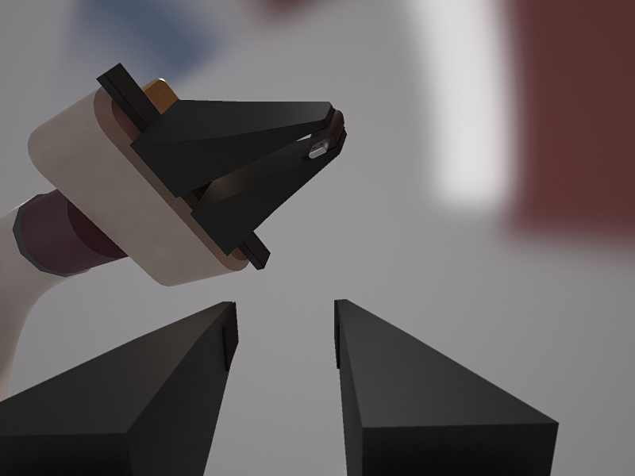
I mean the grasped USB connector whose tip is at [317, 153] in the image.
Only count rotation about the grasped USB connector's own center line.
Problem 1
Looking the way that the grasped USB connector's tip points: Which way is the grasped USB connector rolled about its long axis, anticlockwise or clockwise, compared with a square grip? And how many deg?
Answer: 6.8° clockwise
